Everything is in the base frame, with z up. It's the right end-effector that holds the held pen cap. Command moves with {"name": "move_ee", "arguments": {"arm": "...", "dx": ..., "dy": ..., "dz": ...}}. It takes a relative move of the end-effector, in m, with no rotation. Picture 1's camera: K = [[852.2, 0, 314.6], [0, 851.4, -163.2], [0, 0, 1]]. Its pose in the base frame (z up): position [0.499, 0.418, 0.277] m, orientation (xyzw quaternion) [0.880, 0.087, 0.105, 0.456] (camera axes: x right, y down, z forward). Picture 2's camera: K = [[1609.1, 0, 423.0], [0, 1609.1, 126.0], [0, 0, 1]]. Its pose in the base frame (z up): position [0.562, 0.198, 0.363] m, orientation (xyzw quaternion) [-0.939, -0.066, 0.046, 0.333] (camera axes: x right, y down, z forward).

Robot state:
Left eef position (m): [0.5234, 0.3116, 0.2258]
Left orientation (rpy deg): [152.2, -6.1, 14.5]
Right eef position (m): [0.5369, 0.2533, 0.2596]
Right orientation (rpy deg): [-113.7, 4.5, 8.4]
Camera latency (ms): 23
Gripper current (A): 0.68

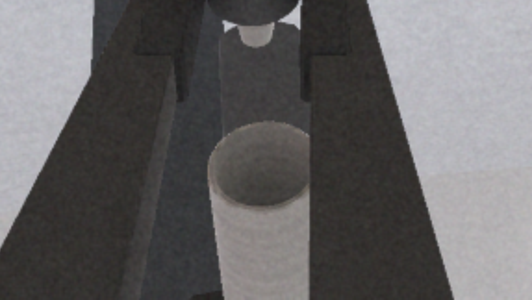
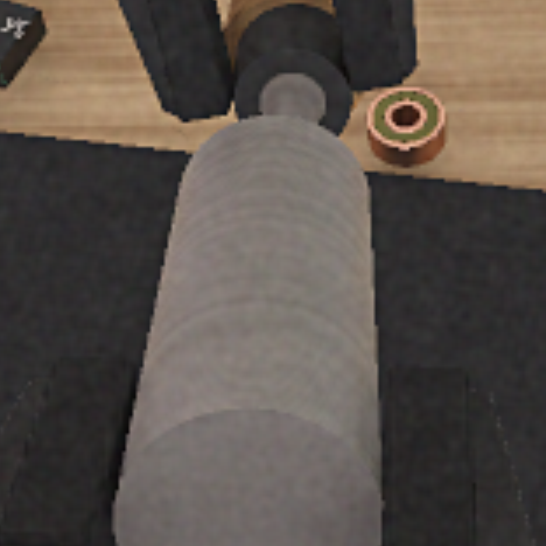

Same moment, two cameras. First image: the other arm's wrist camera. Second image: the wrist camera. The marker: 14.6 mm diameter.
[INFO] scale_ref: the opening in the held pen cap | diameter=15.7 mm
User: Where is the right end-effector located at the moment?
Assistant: [0.5369, 0.2533, 0.2596]
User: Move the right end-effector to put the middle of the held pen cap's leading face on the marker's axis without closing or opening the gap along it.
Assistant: {"name": "move_ee", "arguments": {"arm": "right", "dx": 0.0002, "dy": -0.0016, "dz": -0.0034}}
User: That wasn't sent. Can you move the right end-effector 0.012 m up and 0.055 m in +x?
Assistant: {"name": "move_ee", "arguments": {"arm": "right", "dx": 0.0550, "dy": 0.0000, "dz": 0.0120}}
